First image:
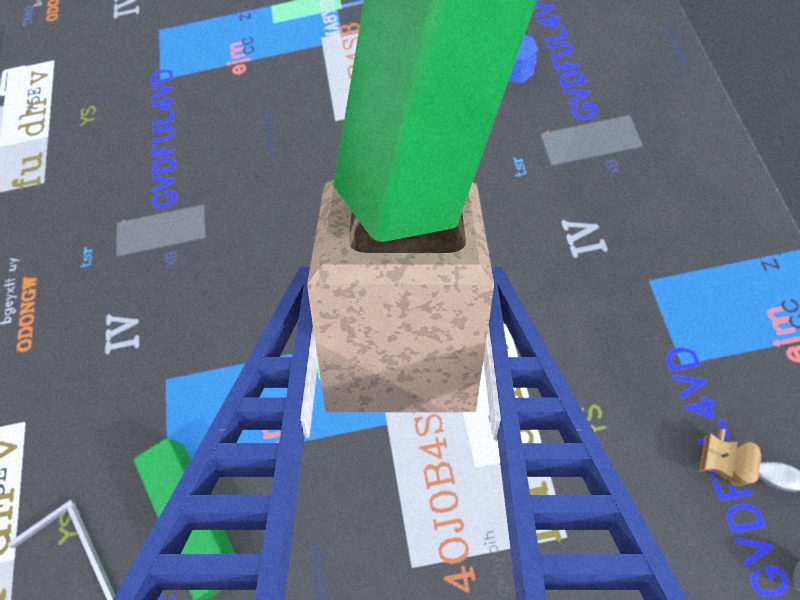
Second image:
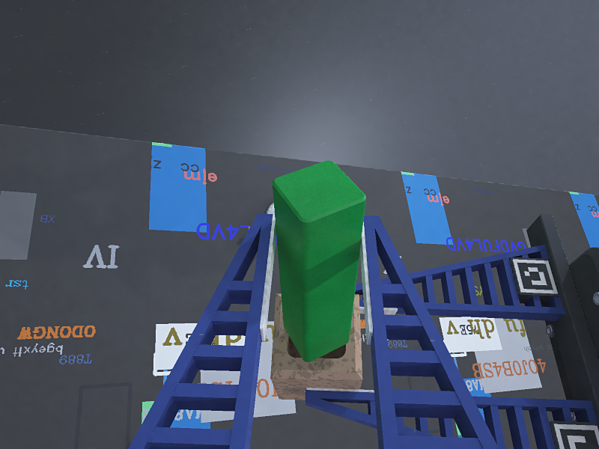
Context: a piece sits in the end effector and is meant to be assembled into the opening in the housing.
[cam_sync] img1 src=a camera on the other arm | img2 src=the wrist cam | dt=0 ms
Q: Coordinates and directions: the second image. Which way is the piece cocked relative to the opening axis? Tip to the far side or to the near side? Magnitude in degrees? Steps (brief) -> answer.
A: Tip at [315, 332]
50 mm back along its center line: [317, 232]
If it were straight, that would be at [312, 266]
The difference has a component of 36.2 px to the far side
At about 3.42 px/mm, that's 36.2 / 3.42 = 10.6 mm
Its rear end leans asin(10.6 / 50) = 12° that way, so its tip points to the near side
So: 12 degrees to the near side
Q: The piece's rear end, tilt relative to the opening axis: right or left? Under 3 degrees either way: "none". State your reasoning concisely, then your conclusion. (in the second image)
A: Tip at [315, 332]
50 mm back along its center line: [317, 232]
If it were straight, that would be at [312, 266]
The difference has a component of 6.8 px right
At about 3.91 px/mm, that's 6.8 / 3.91 = 1.7 mm
Its rear end leans asin(1.7 / 50) = 2° that way, so its tip points left
So: none
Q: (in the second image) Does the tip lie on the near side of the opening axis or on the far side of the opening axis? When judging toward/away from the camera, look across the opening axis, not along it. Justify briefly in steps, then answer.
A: The second image: tip at [315, 332], opening at [316, 329]
The first image: tip at [394, 206], opening at [407, 218]
Let g be the gap along the axis, d the offset away from the second image's camera, and s the offset to the right in the second image
s ≈ -0.2 mm
In the second image it looks -1.2 mm out along the axis: 0.33 g + 0.94 d = -1.2
In the first image it looks 2.0 mm out along the axis: 0.82 g + 0.04 d - 0.57 s = 2.0
Solving: g = 2.4 mm, d = -2.1 mm
So: Near side
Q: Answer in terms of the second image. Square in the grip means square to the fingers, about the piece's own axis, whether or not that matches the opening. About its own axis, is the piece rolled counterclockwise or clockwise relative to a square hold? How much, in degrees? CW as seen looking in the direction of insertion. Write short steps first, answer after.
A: Across its tip, its midline runs from [294, 343] to [336, 322]
Square in the fingers, that would run from [292, 332] to [340, 333]
So it's rolled about 30° counterclockwise
So: 30 degrees counterclockwise
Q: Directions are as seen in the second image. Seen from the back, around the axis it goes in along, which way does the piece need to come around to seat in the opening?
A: Clockwise
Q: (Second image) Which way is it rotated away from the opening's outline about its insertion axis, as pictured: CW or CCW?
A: CCW
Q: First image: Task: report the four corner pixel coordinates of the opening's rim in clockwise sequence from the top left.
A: [354, 187], [459, 187], [467, 252], [347, 252]
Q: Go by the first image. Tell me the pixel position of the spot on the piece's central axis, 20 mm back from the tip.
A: [421, 102]
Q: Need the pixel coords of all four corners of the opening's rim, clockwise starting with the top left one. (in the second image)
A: [288, 301], [344, 302], [346, 358], [286, 357]
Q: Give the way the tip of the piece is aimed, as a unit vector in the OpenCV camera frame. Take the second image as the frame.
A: [0.02, 0.70, 0.71]
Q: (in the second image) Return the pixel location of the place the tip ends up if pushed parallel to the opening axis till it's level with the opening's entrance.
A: [316, 335]
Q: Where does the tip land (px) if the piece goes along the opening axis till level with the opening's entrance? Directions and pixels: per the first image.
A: [394, 217]
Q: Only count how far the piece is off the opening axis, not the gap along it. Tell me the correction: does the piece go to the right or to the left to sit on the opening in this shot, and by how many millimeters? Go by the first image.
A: To the right, 2.2 millimeters
